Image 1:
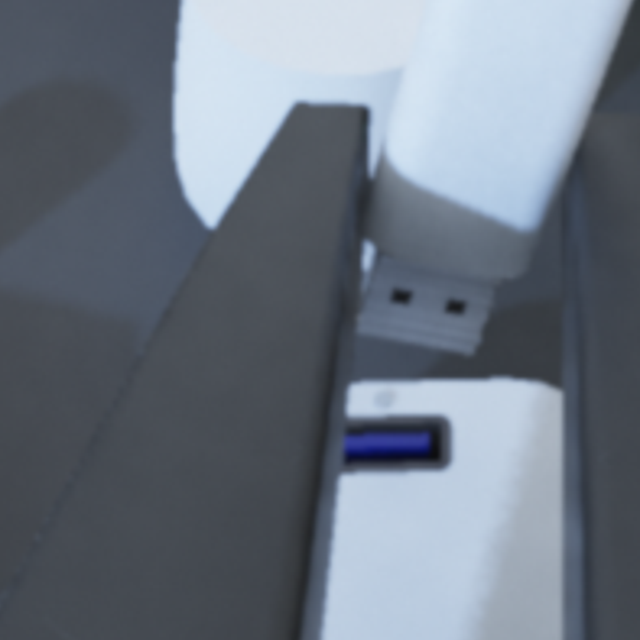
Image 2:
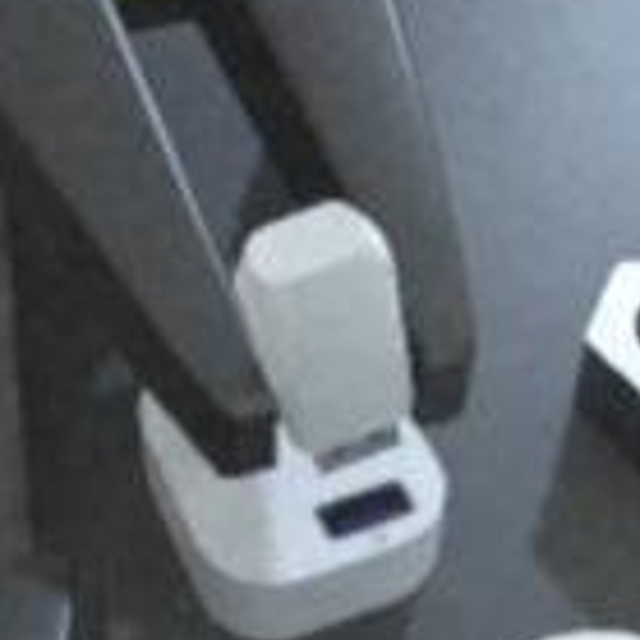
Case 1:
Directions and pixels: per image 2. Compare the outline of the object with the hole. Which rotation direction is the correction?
Counterclockwise
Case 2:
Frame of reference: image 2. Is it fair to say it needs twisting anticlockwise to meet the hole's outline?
Yes
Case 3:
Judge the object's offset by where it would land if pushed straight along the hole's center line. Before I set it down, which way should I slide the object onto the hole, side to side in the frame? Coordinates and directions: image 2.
Right
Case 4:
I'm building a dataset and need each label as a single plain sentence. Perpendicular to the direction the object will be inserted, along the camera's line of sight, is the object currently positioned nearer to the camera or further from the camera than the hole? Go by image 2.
It is positioned nearer to the camera.
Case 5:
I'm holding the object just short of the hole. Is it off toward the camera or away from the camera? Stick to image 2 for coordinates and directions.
It's off toward the camera.
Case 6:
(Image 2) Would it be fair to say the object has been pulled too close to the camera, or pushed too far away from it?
pulled
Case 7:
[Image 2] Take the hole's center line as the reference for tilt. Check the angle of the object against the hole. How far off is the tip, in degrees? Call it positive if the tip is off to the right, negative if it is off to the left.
+7°
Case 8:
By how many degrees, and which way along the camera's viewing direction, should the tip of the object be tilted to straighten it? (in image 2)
14° toward the camera
